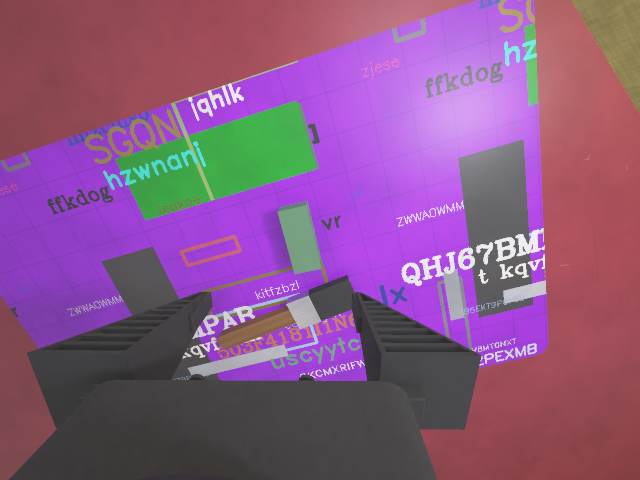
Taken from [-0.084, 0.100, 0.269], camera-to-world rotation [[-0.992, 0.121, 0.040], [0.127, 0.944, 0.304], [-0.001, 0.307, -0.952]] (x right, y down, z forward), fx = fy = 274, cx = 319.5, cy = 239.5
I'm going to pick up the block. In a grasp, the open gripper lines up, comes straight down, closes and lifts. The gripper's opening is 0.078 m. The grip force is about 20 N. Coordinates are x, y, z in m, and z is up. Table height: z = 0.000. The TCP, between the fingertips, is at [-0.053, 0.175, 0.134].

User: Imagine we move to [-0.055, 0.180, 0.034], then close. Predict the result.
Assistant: The fingers miss it, and close on air.

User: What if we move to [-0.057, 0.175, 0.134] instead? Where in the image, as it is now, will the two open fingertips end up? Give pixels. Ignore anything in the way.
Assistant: [219, 298] and [358, 298]

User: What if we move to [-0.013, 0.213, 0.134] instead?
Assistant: [163, 361] and [292, 362]
